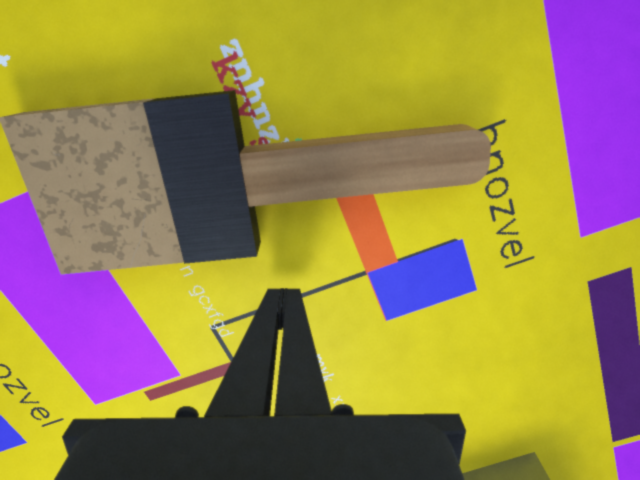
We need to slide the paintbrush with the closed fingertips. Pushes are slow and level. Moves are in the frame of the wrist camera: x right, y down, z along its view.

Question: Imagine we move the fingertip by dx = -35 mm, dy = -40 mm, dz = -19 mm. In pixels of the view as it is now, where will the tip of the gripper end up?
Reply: [176, 186]

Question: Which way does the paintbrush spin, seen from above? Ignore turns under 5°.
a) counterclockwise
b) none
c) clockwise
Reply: c

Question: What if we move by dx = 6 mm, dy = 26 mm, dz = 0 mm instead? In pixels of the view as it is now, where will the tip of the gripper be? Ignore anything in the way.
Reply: [300, 363]

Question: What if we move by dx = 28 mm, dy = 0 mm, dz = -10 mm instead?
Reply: [359, 299]

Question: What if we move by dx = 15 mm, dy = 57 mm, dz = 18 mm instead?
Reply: [323, 423]
